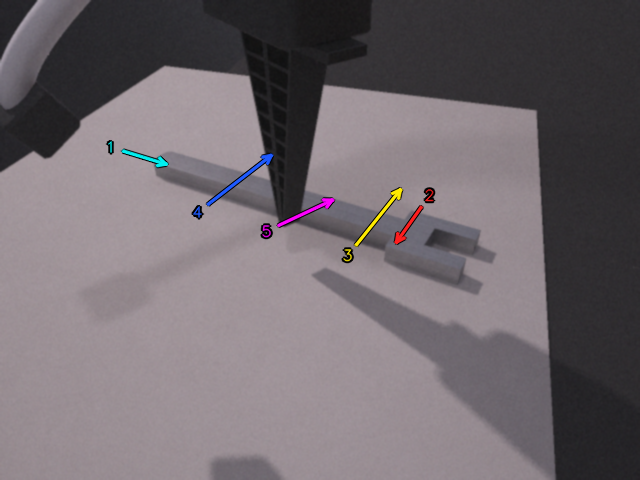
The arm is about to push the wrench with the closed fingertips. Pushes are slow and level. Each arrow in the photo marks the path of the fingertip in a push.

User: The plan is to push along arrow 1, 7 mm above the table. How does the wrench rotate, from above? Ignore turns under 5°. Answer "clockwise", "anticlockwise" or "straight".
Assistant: straight
